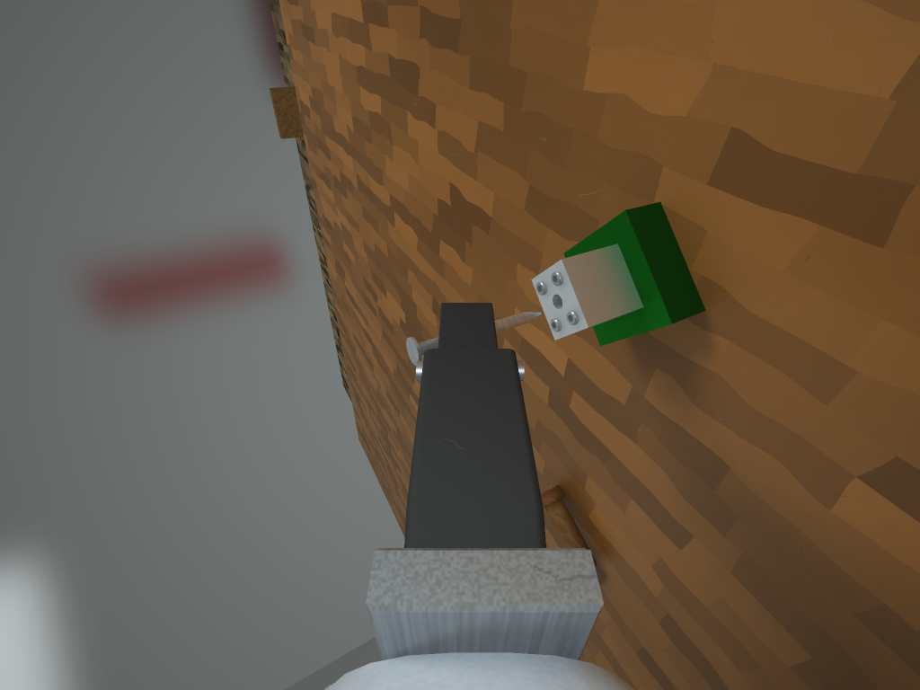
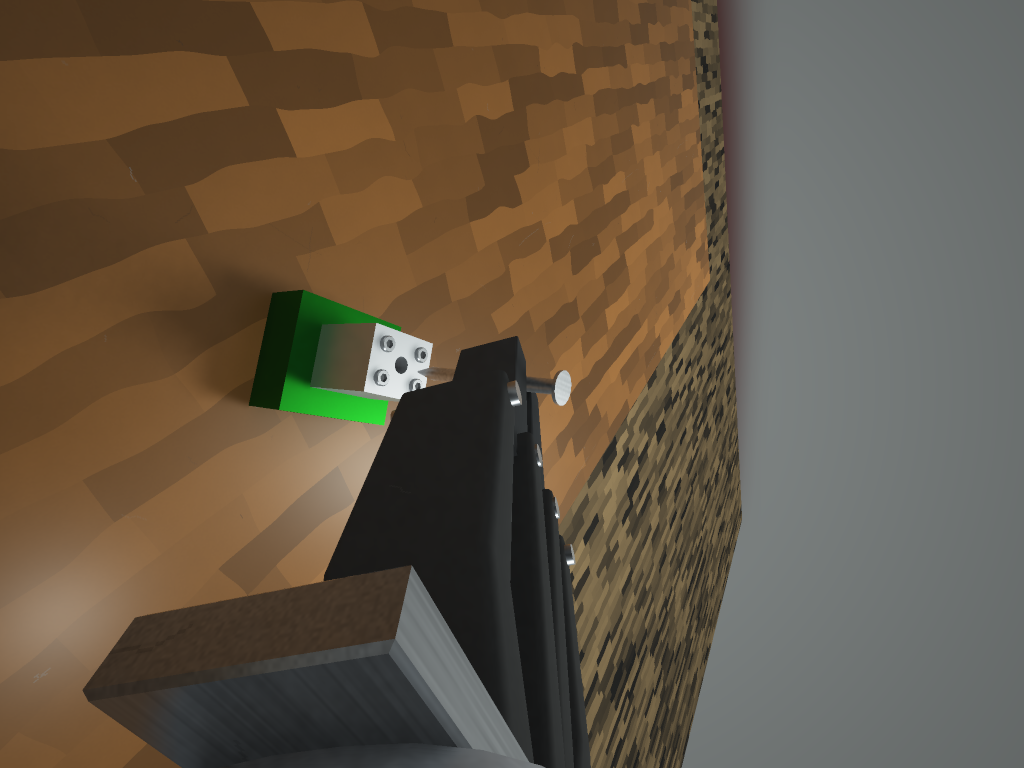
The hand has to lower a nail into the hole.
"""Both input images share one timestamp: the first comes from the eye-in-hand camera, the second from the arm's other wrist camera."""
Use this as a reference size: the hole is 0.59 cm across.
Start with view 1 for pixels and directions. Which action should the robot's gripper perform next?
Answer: Swing the nail's tail end 2.3° farther from the camera, pivoting on its tip. Shift the nail 2.2 mm up in the image and 2.6 mm farther from the camera. Then guide it straight in.
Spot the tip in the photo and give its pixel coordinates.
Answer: (540, 313)
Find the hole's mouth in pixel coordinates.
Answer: (557, 301)
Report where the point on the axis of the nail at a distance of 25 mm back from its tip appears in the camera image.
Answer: (484, 330)
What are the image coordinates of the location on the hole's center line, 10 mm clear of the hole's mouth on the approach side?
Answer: (536, 308)
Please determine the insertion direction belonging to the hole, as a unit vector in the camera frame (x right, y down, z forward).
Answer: [0.87, -0.29, 0.39]
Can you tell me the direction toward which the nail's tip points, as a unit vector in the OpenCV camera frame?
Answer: [0.86, -0.26, 0.43]
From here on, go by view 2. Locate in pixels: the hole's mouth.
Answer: (401, 365)
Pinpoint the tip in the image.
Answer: (418, 371)
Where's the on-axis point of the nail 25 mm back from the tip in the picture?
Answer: (480, 378)
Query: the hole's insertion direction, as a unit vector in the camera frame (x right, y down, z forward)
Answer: [-0.83, -0.05, 0.56]
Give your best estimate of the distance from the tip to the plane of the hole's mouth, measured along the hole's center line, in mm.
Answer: 10.7
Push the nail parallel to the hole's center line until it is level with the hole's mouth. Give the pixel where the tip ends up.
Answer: (394, 370)
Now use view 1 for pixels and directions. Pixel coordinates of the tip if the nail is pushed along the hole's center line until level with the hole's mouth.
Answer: (563, 305)
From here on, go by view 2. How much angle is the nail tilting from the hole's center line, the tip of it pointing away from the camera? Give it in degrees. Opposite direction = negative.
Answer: -0.7
